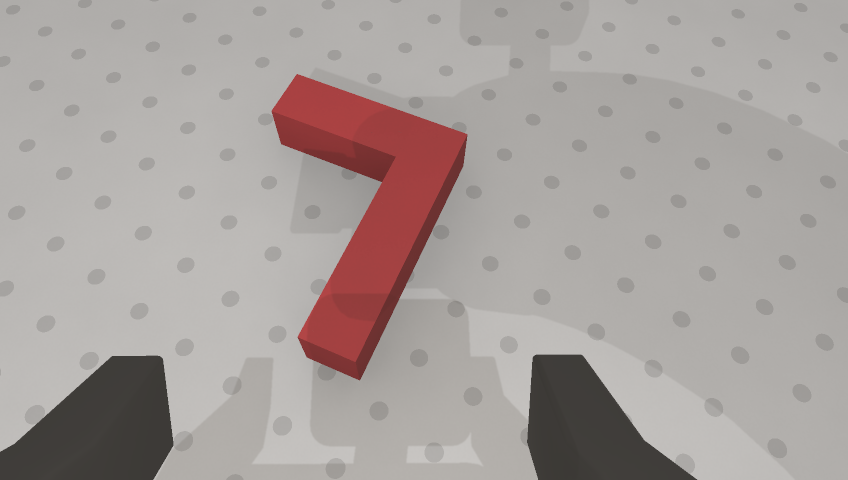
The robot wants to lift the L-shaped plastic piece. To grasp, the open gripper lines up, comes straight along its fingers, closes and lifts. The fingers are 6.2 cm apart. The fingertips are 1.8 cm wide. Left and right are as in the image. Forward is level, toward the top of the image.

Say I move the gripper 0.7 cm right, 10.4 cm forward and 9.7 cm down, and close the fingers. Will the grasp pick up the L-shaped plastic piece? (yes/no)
yes

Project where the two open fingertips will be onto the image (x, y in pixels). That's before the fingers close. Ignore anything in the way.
(322, 191) and (485, 191)

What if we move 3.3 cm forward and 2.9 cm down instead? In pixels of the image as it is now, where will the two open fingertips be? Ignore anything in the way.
(235, 291) and (498, 291)

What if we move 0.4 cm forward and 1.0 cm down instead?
(191, 392) and (518, 391)
